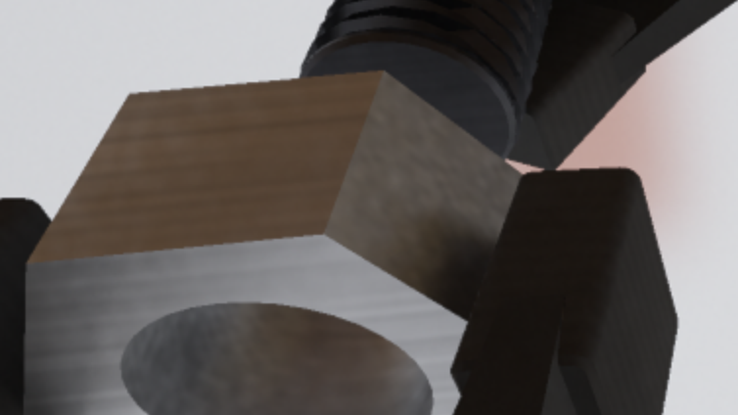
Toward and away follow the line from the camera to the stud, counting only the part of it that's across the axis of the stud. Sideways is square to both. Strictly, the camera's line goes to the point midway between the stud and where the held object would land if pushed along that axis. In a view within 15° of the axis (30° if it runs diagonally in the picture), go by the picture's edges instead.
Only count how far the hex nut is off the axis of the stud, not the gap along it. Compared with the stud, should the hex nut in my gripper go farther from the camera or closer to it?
It should go closer to the camera.
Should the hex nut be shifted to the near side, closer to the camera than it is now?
Yes
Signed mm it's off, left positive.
1.9 mm
